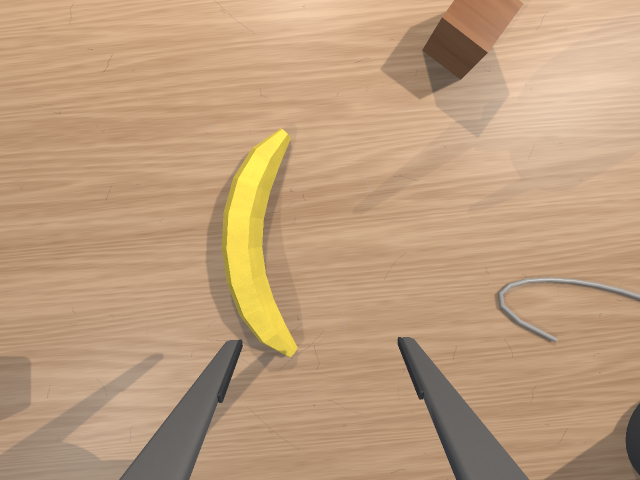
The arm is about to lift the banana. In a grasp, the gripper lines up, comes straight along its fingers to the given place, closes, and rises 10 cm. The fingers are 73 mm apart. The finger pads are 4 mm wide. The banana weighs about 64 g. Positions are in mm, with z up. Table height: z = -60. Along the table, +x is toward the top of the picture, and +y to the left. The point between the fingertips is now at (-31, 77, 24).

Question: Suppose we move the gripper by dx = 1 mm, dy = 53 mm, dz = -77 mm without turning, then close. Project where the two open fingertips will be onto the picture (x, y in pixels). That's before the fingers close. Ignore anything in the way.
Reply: (195, 299) and (296, 297)

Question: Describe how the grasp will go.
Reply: It's held firmly, and lifts cleanly.

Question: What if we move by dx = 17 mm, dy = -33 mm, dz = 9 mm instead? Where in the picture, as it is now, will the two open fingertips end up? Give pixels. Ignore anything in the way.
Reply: (311, 312) and (477, 310)

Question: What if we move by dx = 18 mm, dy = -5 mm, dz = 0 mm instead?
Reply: (253, 303) and (409, 301)
